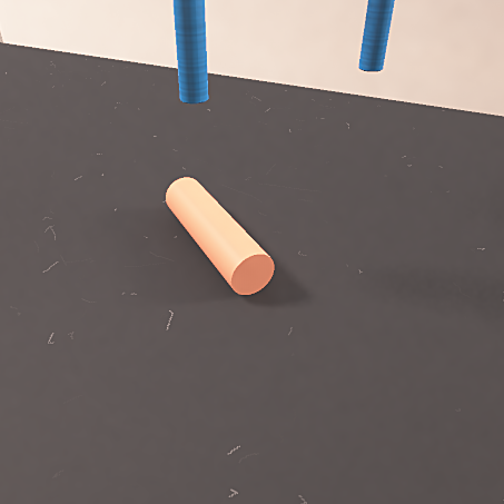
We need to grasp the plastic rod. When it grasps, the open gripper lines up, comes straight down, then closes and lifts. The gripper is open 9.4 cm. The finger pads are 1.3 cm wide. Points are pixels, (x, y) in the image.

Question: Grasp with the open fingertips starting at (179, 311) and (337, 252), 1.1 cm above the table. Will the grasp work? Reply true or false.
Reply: false
